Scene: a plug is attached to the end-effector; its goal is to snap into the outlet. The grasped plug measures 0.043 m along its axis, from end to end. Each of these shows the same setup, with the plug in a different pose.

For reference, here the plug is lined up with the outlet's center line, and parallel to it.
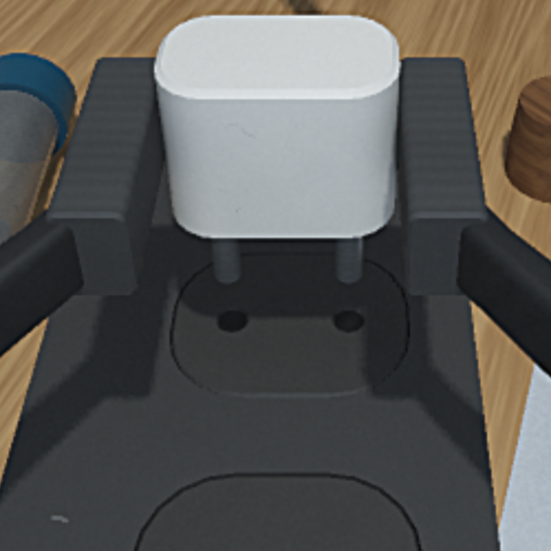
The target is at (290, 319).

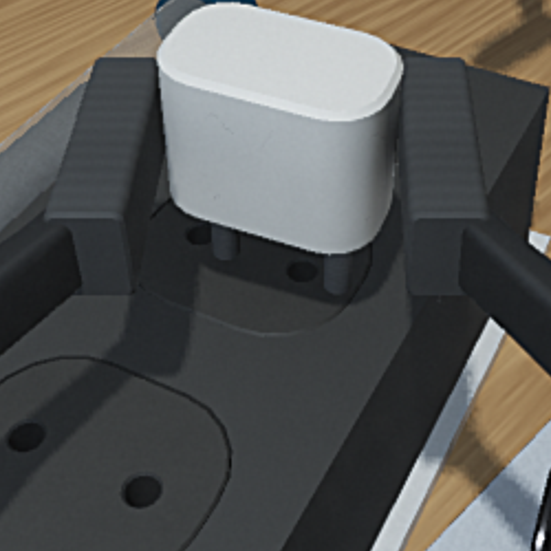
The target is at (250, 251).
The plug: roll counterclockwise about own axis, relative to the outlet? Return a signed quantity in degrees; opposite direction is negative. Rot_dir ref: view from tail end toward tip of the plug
7
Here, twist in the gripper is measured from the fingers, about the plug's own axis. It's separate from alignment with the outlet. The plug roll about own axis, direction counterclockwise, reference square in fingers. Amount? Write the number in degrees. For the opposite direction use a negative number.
-20
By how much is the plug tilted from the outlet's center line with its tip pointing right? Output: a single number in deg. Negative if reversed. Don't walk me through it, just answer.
-2

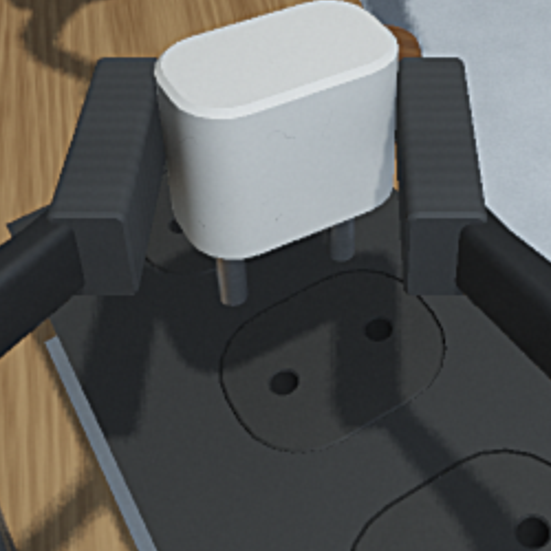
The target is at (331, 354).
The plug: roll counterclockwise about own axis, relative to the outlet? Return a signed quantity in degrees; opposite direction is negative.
0
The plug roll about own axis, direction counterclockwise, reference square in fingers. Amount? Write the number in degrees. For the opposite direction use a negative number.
30
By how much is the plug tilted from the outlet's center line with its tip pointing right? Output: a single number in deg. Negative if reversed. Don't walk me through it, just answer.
-8

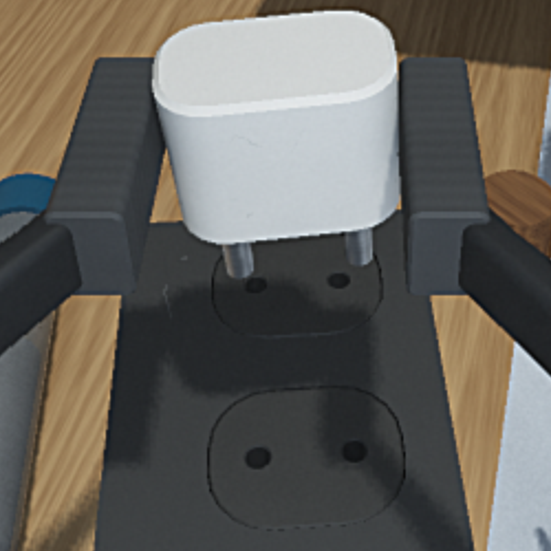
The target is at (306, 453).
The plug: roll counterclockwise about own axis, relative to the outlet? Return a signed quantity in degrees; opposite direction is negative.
1
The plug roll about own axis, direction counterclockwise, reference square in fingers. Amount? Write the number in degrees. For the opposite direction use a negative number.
5
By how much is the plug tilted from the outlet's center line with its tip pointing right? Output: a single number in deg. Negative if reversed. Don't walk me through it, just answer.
3

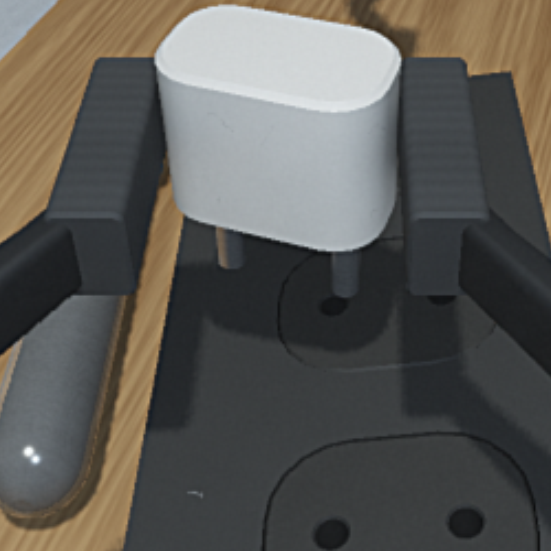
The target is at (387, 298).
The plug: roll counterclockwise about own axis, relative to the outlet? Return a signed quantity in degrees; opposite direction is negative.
-19
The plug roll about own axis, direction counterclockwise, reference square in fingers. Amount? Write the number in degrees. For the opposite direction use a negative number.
-18
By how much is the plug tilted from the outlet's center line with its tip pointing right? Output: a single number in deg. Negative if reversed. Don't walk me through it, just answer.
-8

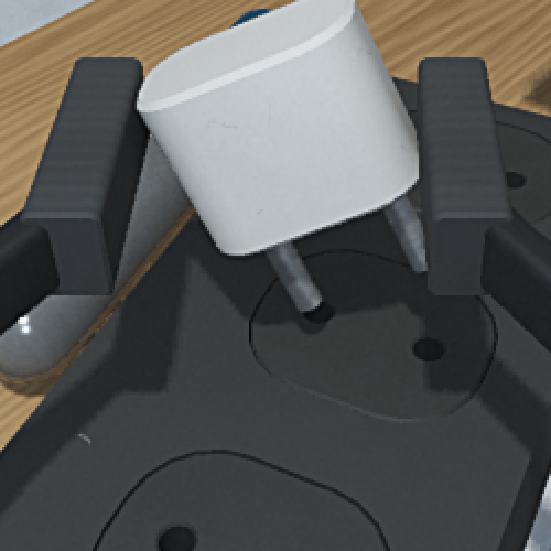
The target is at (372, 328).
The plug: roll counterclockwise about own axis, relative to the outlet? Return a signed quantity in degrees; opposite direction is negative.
24
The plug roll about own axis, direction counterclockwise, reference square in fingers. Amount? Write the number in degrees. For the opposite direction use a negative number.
-3
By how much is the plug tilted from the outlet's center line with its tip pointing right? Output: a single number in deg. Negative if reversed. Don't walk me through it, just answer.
24

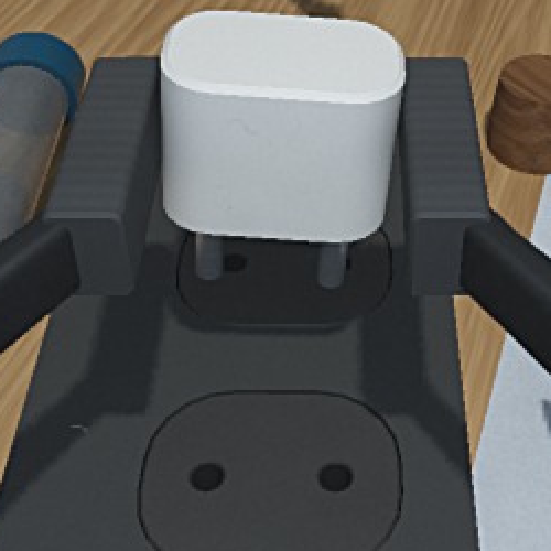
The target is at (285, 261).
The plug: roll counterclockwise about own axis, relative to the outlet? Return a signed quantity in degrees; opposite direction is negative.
0
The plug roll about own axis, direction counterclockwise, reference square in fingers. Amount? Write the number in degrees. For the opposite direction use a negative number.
0
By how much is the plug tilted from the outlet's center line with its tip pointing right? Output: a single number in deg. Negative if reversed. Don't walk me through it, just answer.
-5

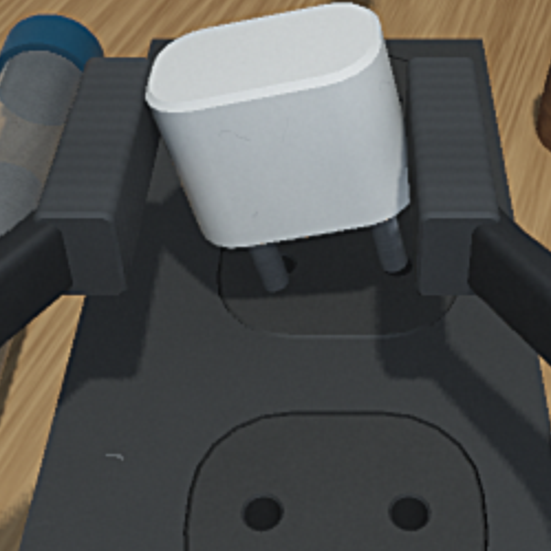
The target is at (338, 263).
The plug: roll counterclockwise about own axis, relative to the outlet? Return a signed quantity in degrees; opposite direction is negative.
0
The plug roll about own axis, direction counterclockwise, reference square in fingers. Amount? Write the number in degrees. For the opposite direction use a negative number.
0
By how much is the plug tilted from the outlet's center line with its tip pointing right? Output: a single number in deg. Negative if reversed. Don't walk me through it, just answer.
13
